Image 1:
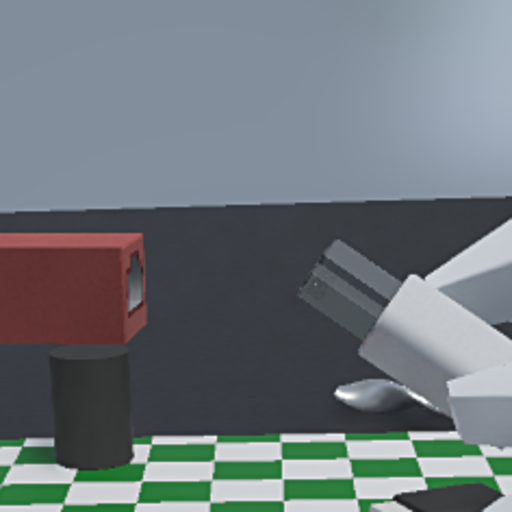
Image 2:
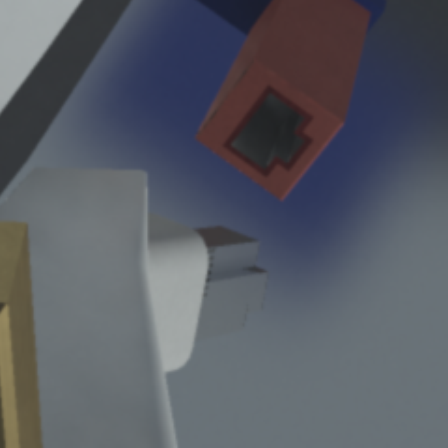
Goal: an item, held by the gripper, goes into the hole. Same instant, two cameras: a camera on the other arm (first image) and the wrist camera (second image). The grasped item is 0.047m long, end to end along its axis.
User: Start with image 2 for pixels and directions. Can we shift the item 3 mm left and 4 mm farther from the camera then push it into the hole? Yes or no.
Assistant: No. That move goes the wrong way. Swing the item's rear end 30.6 degrees right and 14.9 degrees farther from the camera, pivoting on its tip. Turn it 30.7 degrees clockwise, as seen from its rear end. Move the item 3 mm left and 4 mm closer to the camera. Then guide it straight in.
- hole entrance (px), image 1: (135, 287)
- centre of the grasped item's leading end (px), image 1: (317, 266)
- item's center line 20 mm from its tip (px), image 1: (406, 328)
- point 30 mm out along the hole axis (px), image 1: (294, 288)
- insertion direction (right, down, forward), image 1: [-0.99, -0.03, 0.15]
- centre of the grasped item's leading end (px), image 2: (232, 276)
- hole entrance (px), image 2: (267, 131)
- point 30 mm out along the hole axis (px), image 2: (229, 230)
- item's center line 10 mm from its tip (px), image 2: (187, 284)
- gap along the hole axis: 34 mm
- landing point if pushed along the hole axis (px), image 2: (275, 156)
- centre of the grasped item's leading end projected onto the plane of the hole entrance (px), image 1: (137, 266)

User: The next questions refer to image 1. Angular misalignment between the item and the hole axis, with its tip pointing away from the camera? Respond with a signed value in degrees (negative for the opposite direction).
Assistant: -1.0
